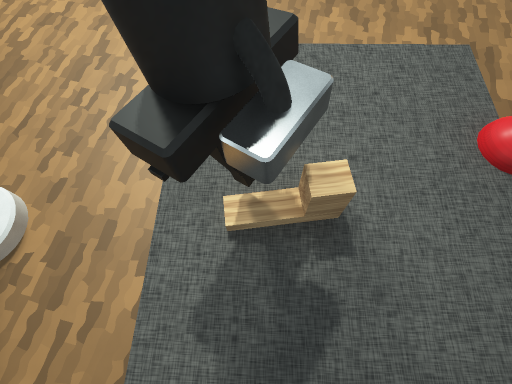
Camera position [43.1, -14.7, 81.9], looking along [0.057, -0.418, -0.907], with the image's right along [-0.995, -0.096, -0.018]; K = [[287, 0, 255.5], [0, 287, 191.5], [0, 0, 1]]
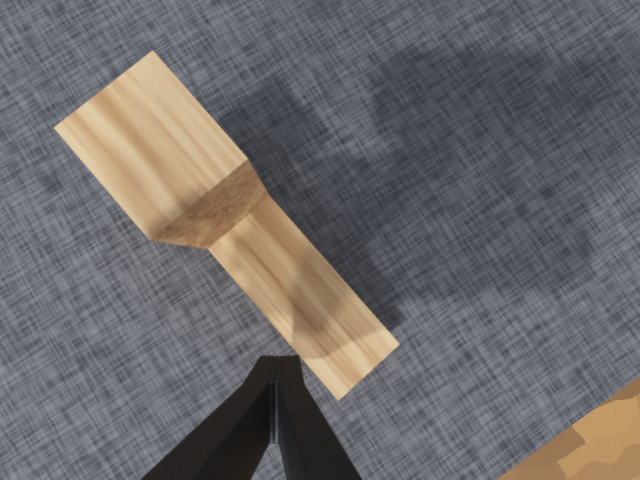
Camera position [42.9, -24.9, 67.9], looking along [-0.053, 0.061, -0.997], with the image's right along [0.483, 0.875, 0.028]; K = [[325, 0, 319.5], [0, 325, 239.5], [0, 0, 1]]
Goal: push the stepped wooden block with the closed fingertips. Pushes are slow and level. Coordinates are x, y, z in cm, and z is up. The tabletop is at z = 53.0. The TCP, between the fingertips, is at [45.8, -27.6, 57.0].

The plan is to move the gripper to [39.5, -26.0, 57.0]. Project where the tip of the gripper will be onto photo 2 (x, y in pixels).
[233, 189]

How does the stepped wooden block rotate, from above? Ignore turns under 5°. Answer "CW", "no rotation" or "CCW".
no rotation
